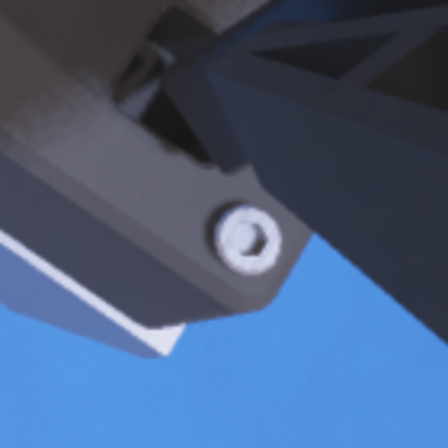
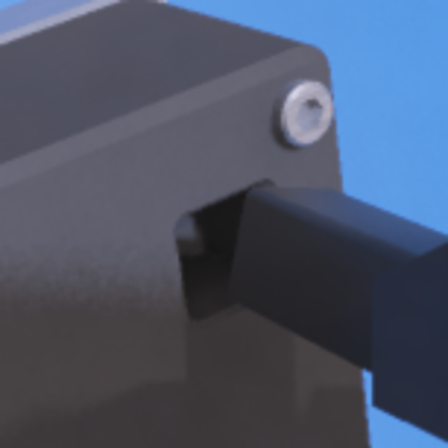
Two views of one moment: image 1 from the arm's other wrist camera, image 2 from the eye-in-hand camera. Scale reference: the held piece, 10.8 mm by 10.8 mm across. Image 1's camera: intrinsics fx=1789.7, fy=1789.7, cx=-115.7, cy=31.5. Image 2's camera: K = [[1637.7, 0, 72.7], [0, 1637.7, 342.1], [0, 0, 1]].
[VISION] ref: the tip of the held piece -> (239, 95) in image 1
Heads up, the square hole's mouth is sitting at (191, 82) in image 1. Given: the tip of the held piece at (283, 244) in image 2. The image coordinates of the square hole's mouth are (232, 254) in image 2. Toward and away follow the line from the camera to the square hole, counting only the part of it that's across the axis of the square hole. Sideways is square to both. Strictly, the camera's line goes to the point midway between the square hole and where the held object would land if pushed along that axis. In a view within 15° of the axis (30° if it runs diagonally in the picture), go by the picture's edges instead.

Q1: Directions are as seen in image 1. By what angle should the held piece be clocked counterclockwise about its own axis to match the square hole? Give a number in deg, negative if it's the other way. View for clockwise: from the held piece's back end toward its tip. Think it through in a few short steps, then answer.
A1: Across its tip, its midline runs from (203, 43) to (275, 147)
Matched to the square hole, that would run from (188, 60) to (290, 130)
So it's rolled about 23° clockwise
=> 23
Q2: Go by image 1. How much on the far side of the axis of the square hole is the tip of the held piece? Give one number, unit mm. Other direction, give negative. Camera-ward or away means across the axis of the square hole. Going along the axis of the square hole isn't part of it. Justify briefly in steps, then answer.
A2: Image 1: tip at (239, 95), square hole at (191, 82)
Image 2: tip at (283, 244), square hole at (232, 254)
Let g be the gap along the axis, d the offset away from image 1's camera, and s the offset downward in image 1
s ≈ 3.1 mm
In image 1 it looks 2.9 mm out along the axis: 0.35 g + 0.93 d - 0.02 s = 2.9
In image 2 it looks 3.8 mm out along the axis: 0.66 g - 0.73 d - 0.2 s = 3.8
Solving: g = 7.2 mm, d = 0.5 mm
=> 0.5
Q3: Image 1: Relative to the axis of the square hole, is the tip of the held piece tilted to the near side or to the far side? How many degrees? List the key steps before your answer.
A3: If it were straight, the held piece would be seen about 22° from end-on
It's seen about 23° from end-on
Its back end leans 23 - 22 = 1° to the far side, so its tip points to the near side
=> Near side, 1°
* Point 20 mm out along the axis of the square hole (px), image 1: (267, 36)
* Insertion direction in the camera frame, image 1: [-0.14, 0.21, 0.97]
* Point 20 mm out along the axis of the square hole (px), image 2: (370, 320)
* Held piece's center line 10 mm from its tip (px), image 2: (353, 276)
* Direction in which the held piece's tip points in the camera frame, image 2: [-0.50, -0.33, 0.80]
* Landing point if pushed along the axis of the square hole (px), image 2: (236, 223)
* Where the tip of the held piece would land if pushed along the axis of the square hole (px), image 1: (212, 109)
